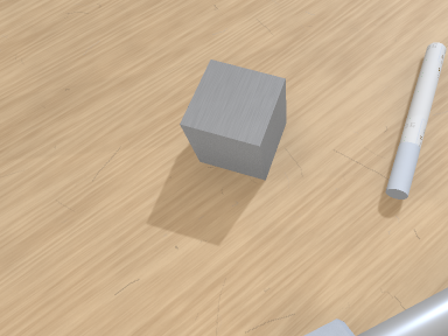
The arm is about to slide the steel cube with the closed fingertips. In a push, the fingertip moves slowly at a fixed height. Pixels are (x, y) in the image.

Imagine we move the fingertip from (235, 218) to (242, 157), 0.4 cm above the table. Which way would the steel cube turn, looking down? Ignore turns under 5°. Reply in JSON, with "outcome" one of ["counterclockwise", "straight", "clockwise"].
{"outcome": "straight"}
